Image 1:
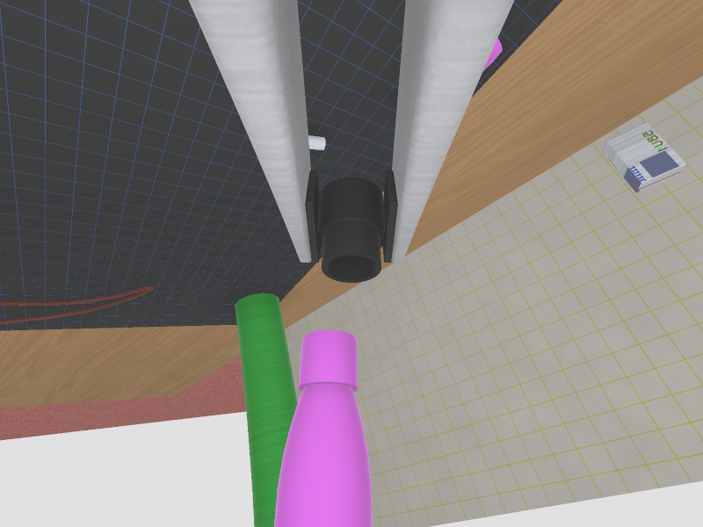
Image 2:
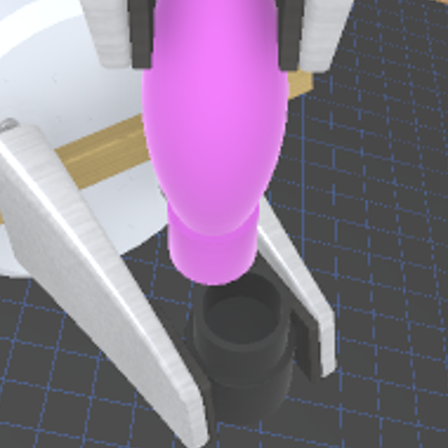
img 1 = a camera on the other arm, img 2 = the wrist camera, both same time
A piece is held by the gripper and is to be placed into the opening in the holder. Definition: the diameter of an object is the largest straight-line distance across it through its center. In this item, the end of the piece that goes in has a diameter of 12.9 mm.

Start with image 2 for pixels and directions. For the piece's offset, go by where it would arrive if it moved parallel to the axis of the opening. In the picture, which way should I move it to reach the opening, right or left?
right
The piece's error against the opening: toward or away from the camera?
Toward
